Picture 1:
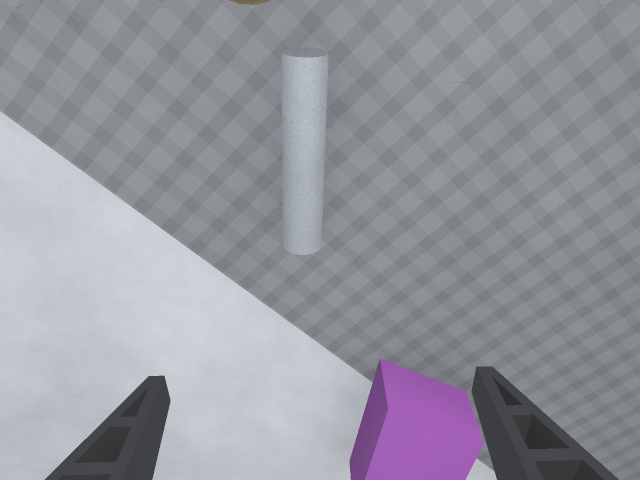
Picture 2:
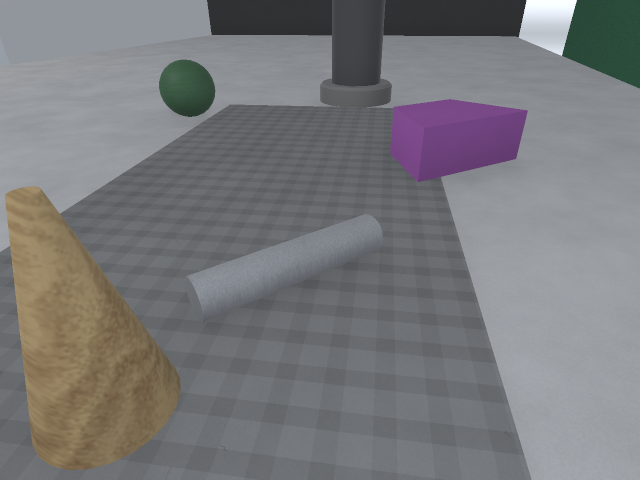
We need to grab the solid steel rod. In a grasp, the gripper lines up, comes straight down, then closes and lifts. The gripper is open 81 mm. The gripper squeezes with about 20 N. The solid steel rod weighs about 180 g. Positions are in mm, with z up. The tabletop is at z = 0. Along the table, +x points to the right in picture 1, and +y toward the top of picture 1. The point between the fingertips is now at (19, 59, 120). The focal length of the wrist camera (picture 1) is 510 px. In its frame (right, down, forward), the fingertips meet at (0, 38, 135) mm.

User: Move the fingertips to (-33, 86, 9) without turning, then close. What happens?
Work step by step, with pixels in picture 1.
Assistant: Open fingertips: (96, 141) and (289, 136)
Their height above the table: 9 mm
Way in: a finger hits the solid steel rod at (299, 154).
Answer: A finger hits the solid steel rod on the way in.
